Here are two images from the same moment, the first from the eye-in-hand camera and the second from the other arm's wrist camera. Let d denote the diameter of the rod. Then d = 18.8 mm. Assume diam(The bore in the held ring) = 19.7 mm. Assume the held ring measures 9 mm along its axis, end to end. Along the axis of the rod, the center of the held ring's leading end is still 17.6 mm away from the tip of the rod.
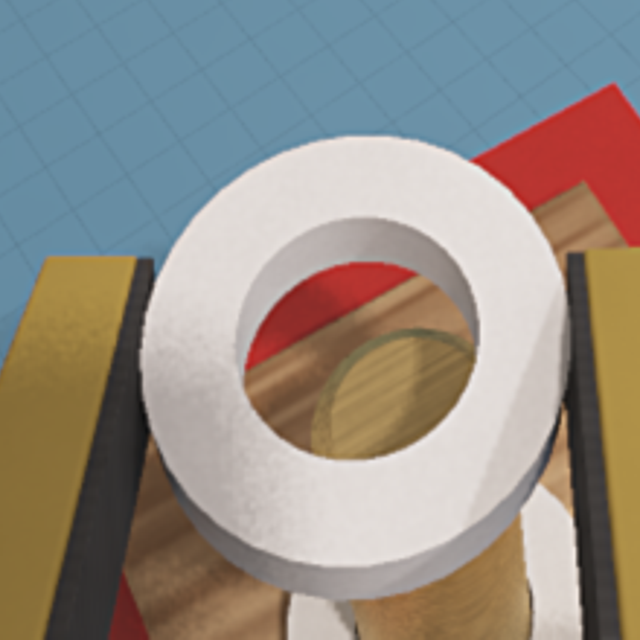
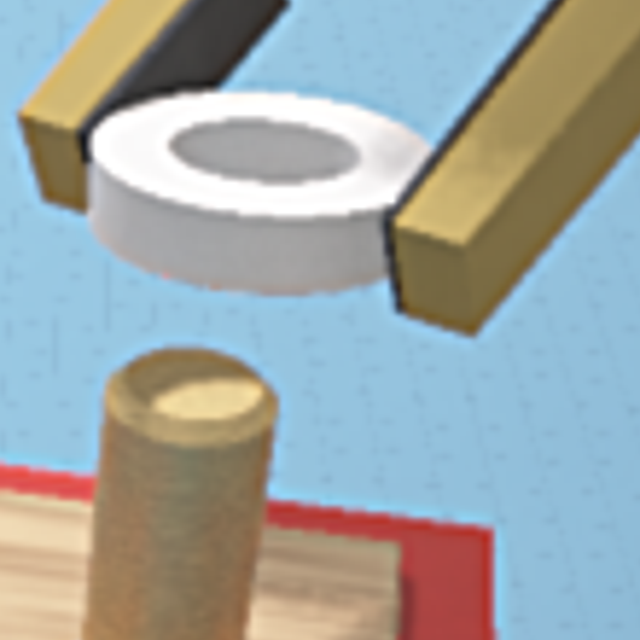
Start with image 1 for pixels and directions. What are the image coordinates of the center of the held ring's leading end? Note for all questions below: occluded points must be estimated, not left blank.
[361, 375]

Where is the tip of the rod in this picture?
[410, 415]

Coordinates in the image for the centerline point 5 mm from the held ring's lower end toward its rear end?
[359, 351]

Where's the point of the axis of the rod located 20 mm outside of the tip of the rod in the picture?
[392, 308]

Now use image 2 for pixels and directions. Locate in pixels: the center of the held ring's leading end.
[255, 229]

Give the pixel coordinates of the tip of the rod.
[193, 381]

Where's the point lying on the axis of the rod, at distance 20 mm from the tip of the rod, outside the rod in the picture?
[212, 214]

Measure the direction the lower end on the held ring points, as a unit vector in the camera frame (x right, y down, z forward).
[-0.01, 0.87, 0.49]

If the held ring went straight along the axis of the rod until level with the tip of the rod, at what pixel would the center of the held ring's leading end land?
[237, 374]

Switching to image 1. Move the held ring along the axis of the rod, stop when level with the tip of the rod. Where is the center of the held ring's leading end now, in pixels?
[379, 465]

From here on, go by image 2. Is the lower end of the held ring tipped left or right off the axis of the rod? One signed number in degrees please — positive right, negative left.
1

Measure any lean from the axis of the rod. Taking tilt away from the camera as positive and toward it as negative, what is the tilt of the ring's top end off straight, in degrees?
+6°

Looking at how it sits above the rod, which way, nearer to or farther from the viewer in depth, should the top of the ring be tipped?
Toward the viewer

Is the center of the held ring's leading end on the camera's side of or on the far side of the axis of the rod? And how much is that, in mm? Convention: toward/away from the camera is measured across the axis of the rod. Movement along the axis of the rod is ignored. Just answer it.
far side, 2.5 mm

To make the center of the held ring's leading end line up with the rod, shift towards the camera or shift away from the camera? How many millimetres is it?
towards, 2.5 mm

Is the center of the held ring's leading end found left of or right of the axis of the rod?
right

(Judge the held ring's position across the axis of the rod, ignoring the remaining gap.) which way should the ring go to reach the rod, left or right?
left

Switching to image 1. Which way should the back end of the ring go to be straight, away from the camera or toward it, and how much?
Away from the camera, 5 degrees.

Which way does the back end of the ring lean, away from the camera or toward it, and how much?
Toward the camera, 5 degrees.
